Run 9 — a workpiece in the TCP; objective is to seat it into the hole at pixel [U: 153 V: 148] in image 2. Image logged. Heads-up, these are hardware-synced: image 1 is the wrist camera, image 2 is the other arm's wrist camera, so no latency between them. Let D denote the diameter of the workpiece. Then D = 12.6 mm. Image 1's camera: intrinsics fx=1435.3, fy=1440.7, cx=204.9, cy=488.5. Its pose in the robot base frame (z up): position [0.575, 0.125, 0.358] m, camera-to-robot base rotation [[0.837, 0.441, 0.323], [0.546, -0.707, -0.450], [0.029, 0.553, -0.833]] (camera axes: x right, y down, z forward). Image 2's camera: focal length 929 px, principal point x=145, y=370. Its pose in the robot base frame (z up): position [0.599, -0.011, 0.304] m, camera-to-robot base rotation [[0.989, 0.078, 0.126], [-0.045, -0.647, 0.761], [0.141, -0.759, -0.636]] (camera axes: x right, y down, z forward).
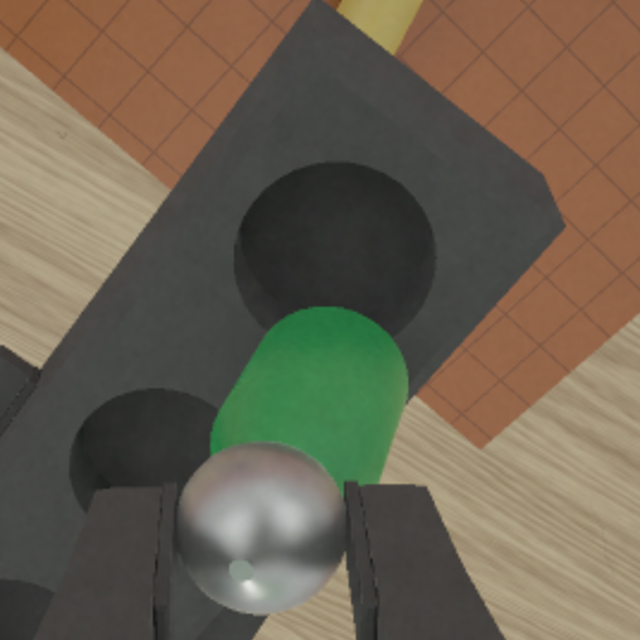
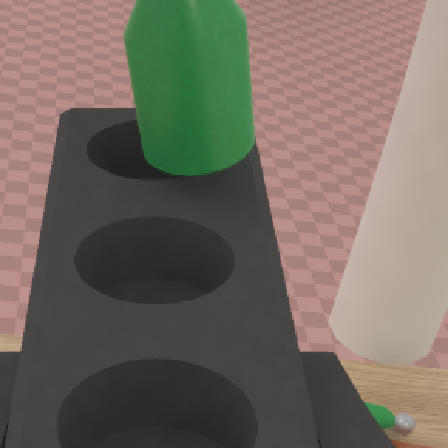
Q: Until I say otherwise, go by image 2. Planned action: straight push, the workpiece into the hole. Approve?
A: No. Tilt the workpiece's tail end 8° right and 6° away from the camera, pivoting on its leading end. Move the workpiece 5.3 mm left and 6.7 mm away from the camera. Then guide it straight in.
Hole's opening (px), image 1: x=334, y=261
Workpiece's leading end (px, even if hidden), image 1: x=330, y=378
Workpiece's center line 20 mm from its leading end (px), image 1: x=277, y=493
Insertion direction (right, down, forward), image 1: [0.08, -0.48, 0.88]
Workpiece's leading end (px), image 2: x=199, y=146
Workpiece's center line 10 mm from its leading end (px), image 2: x=188, y=63
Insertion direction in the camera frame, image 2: [0.00, 0.77, 0.64]
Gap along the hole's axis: 3.6 mm
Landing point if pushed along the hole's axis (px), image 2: x=198, y=175
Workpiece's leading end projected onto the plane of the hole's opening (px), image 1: x=330, y=361
